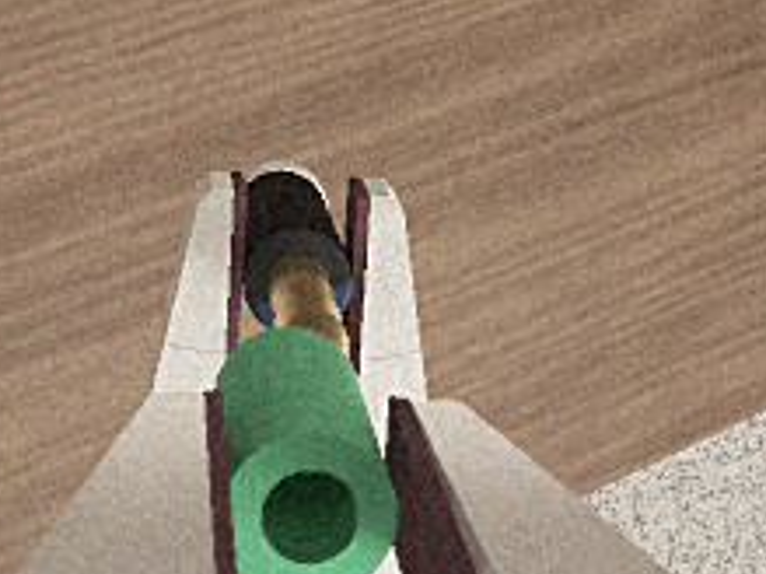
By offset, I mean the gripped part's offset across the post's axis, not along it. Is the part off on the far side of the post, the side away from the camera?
No
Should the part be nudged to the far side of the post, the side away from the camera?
Yes
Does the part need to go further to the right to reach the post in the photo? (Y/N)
Y
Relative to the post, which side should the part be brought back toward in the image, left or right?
Right
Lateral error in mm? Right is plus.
-3 mm
